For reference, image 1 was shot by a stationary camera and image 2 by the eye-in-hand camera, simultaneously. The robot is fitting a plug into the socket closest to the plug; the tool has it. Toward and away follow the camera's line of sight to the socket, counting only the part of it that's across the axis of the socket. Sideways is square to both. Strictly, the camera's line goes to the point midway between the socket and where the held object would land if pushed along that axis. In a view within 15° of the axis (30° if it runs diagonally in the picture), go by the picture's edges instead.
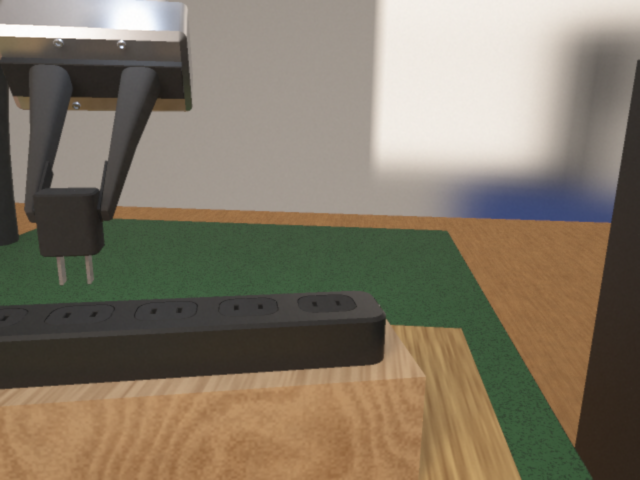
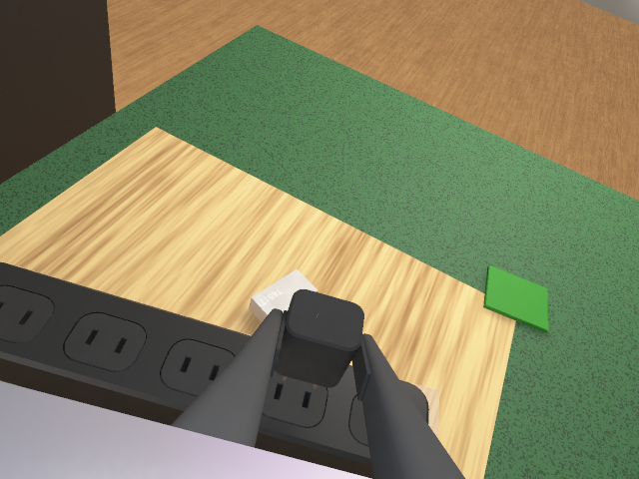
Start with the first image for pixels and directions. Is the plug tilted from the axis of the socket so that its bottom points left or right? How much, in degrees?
0°
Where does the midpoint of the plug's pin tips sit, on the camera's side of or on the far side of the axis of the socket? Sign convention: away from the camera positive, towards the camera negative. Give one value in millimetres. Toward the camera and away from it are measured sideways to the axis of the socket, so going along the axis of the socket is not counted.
0
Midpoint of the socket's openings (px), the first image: [80, 314]
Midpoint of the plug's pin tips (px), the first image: [77, 282]
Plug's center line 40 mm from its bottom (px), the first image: [68, 202]
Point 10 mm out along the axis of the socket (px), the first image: [78, 295]
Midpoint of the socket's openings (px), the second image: [292, 395]
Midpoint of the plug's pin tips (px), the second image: [300, 377]
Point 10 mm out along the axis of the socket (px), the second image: [296, 385]
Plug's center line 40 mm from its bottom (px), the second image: [322, 326]
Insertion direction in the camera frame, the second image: [-0.23, 0.65, 0.72]
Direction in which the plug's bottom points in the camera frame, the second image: [-0.23, 0.65, 0.72]
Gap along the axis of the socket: 17 mm
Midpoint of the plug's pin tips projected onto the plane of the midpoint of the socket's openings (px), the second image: [292, 395]
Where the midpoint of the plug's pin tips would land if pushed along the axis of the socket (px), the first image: [80, 314]
